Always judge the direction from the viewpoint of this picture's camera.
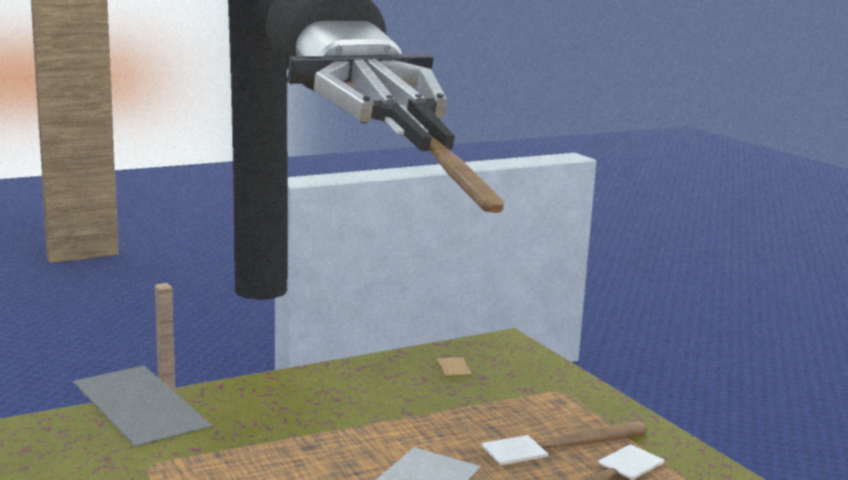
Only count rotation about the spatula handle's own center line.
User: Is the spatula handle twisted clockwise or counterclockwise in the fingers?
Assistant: clockwise

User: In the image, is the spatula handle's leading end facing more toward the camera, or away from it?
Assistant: toward

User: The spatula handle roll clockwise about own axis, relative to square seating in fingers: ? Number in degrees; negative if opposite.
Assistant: 5
